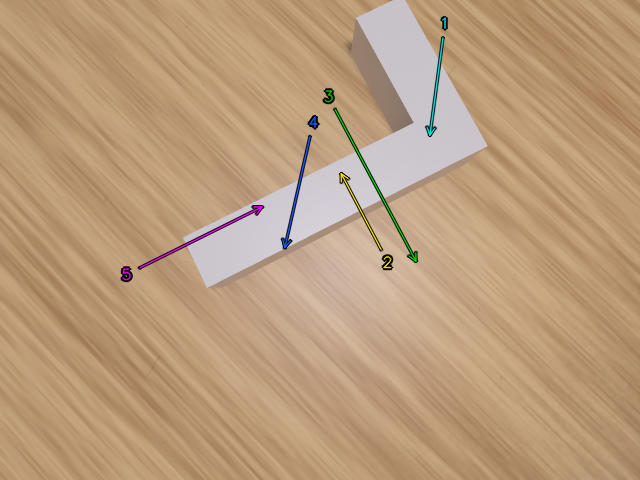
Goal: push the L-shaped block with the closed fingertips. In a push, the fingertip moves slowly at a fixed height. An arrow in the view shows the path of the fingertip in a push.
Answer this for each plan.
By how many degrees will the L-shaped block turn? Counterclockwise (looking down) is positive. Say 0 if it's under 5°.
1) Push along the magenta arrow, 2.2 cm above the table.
0
